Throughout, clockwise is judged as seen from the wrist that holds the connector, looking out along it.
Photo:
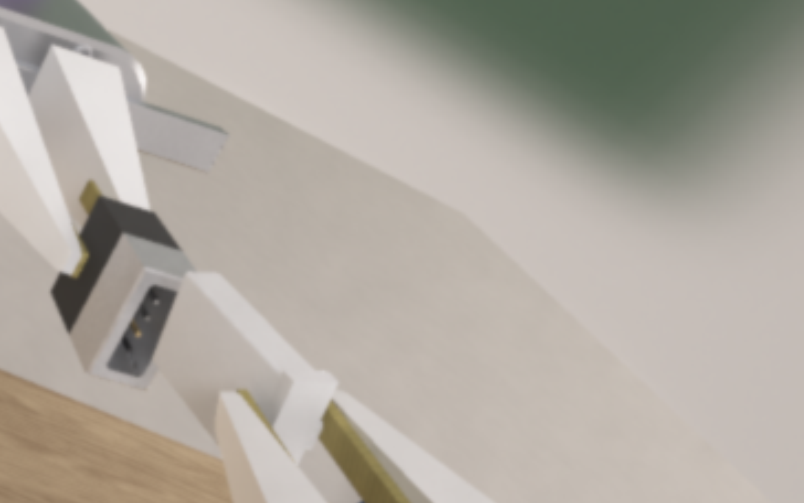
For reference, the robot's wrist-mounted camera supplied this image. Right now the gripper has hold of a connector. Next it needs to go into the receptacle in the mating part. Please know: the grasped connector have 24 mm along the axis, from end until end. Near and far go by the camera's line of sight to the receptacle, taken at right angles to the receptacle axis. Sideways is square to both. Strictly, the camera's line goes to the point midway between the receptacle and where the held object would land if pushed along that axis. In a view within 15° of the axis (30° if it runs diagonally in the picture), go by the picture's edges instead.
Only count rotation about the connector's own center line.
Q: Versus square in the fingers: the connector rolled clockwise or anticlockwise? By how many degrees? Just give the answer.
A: Clockwise, 11°

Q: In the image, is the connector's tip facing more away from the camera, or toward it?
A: Away

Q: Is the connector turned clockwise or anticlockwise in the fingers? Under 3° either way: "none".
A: Clockwise
